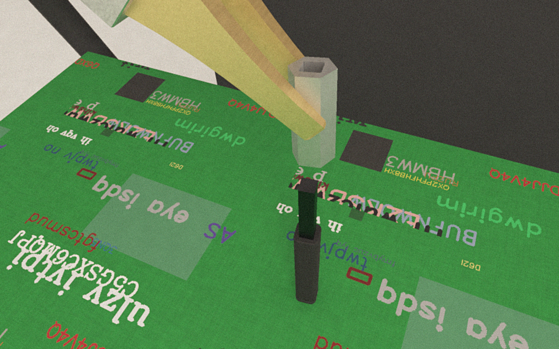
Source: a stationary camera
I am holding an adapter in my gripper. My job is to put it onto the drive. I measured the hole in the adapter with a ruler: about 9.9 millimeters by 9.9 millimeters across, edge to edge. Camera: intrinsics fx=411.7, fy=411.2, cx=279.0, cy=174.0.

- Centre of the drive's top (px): (308, 185)
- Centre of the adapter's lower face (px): (313, 155)
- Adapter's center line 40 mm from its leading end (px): (312, 85)
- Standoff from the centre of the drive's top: 0.022 m
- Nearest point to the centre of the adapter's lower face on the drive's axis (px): (308, 158)
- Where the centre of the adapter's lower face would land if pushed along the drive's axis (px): (312, 182)
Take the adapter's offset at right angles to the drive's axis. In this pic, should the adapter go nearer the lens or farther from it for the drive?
Nearer
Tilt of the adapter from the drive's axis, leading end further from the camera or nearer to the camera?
Nearer
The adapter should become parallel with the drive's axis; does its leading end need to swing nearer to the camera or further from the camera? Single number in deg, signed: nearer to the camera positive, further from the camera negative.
-9
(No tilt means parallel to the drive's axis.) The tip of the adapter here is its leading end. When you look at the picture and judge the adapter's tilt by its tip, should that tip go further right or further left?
The tip should go further left.
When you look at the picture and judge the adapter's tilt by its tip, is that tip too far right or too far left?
The tip is too far right.
